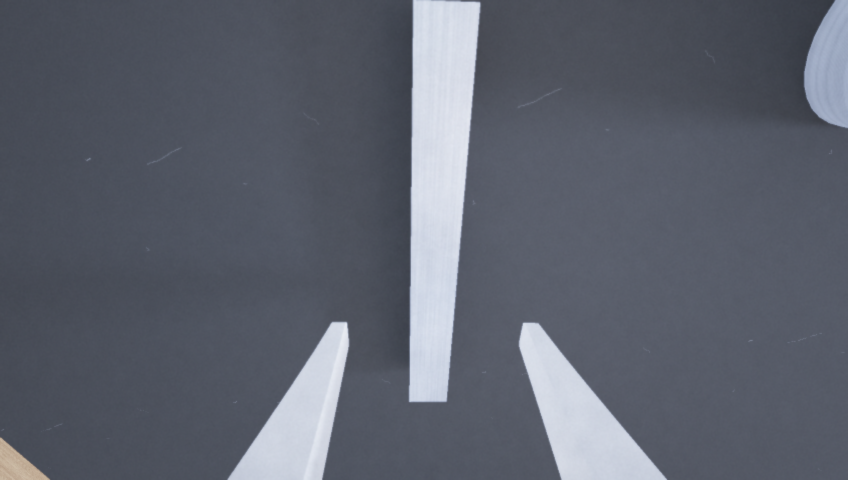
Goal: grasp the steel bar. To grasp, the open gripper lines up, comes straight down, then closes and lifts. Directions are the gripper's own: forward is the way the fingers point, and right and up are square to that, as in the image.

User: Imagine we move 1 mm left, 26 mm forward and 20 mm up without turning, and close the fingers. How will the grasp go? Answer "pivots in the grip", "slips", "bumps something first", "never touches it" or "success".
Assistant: success

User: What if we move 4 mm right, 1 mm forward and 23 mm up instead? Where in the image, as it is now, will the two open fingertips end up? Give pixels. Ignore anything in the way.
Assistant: [354, 285] and [540, 287]

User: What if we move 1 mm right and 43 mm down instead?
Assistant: [355, 402] and [507, 402]

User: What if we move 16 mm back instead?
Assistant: [340, 363] and [532, 363]

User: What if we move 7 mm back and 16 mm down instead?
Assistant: [347, 373] and [520, 373]
